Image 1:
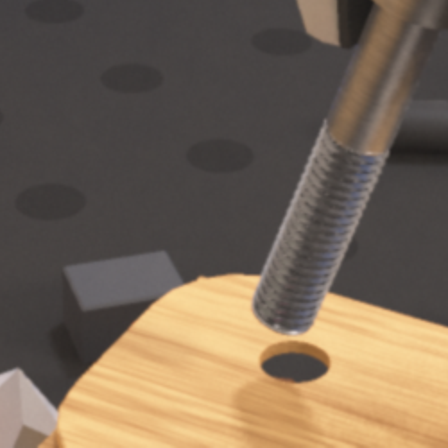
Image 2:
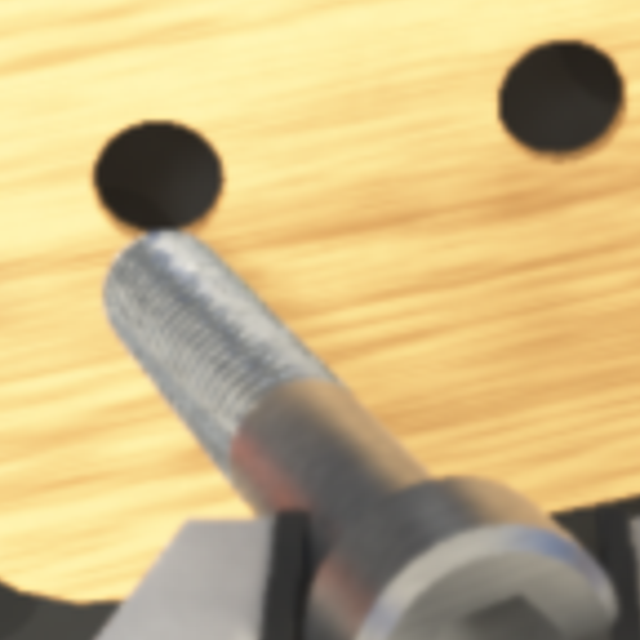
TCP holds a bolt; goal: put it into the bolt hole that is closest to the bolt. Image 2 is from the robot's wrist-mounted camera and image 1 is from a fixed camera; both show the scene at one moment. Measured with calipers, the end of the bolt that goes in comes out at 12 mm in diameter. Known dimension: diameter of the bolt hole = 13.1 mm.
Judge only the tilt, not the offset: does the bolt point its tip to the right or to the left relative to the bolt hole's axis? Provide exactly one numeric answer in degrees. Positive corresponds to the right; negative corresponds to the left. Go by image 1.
-16

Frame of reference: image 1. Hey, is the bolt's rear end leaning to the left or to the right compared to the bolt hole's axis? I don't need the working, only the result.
Right
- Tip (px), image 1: [281, 314]
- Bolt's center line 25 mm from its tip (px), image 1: [327, 206]
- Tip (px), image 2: [161, 288]
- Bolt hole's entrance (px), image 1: [294, 361]
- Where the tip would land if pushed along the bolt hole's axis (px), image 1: [278, 376]

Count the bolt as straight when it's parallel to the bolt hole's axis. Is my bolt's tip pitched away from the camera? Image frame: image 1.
Yes.

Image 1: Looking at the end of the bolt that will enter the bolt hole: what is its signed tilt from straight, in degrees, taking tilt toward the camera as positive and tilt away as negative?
-5°
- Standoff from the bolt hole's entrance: 13.3 mm
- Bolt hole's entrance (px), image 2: [158, 182]

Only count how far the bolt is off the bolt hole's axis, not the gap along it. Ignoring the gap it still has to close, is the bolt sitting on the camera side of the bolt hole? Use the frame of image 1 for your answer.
Yes
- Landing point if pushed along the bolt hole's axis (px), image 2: [163, 233]
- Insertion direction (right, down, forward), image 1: [-0.02, 0.90, 0.44]
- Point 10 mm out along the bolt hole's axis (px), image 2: [156, 220]
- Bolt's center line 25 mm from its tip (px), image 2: [240, 379]
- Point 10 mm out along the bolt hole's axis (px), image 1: [296, 315]
